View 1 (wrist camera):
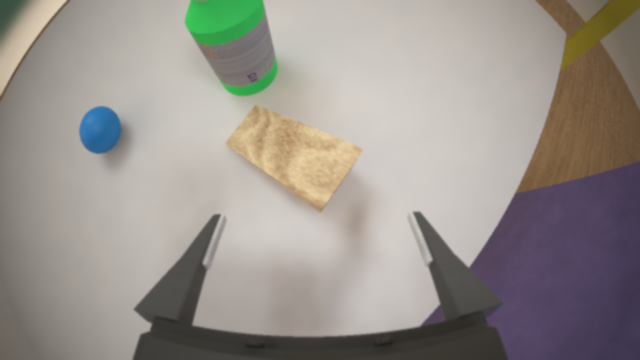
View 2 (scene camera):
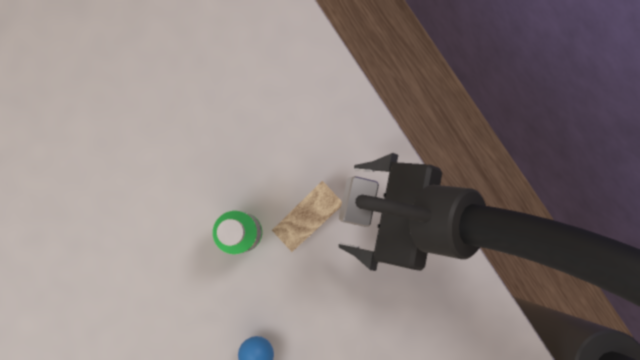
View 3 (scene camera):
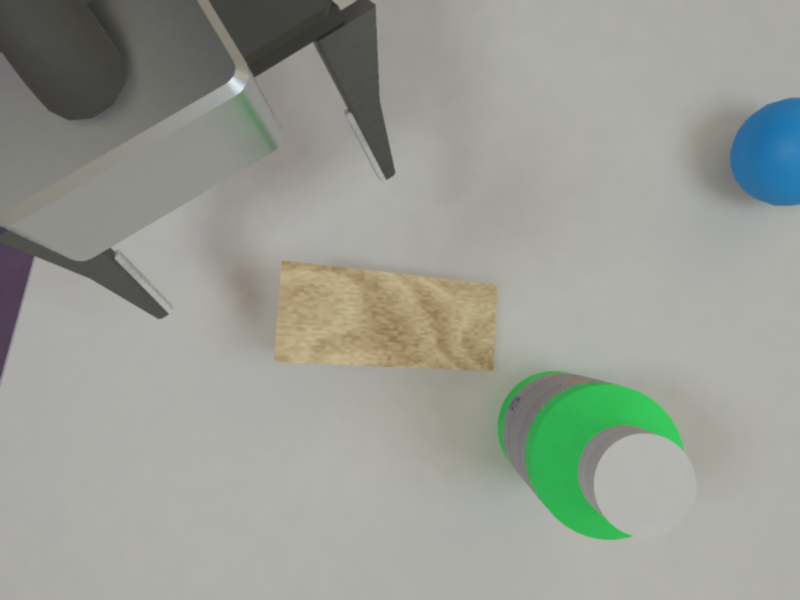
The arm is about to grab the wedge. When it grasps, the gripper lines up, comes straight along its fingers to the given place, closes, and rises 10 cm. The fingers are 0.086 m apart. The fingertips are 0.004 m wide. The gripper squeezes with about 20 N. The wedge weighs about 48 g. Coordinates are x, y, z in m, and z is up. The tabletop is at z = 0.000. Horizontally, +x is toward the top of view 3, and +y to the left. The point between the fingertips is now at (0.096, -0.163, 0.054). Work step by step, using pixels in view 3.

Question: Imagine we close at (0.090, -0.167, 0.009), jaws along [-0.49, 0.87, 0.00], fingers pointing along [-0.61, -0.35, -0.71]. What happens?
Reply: Open fingertips: (218, 324) and (395, 224)
Their height above the table: 0.009 m
Way in: clear.
The fingers overlap it by 0.006 m from their tips.
They meet a corner or a slope.
That's too steep for friction to hold.
Answer: It slips out as the fingers close.
